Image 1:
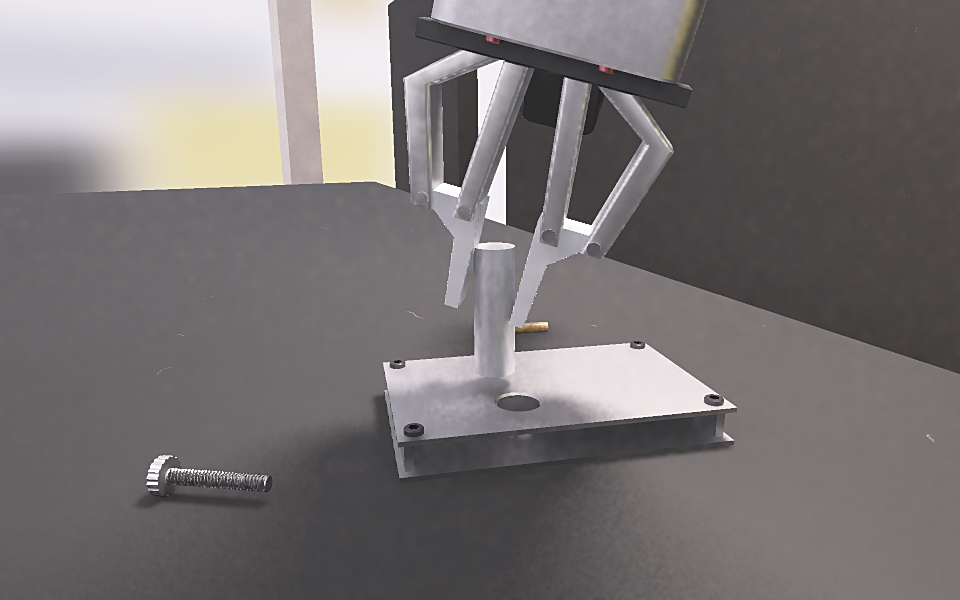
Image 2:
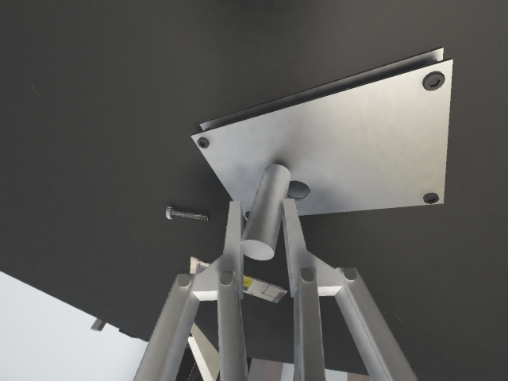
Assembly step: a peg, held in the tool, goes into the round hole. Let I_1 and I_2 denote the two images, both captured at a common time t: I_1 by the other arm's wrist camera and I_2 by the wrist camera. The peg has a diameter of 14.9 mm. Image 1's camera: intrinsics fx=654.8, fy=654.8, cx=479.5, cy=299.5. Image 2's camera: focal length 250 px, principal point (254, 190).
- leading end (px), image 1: (494, 370)
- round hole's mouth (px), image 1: (518, 401)
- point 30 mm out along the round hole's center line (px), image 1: (518, 318)
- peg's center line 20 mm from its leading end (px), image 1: (494, 318)
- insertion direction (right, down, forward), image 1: [0.01, 0.97, 0.25]
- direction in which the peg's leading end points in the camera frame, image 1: [0.01, 0.97, 0.25]
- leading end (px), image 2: (276, 175)
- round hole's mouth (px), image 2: (296, 191)
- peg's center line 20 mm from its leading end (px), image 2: (269, 202)
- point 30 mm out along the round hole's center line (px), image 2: (288, 233)
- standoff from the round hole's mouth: 5.3 mm
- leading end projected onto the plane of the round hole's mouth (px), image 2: (278, 168)
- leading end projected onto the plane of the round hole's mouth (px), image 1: (494, 383)

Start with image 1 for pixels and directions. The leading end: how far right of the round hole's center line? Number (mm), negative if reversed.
-8.5

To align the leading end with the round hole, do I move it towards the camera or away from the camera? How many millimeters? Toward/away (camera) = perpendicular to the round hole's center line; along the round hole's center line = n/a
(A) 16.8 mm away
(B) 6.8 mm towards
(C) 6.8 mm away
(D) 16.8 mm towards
D

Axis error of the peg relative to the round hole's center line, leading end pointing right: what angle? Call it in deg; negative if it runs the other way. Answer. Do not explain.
0

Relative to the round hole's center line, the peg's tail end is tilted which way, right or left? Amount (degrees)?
0°
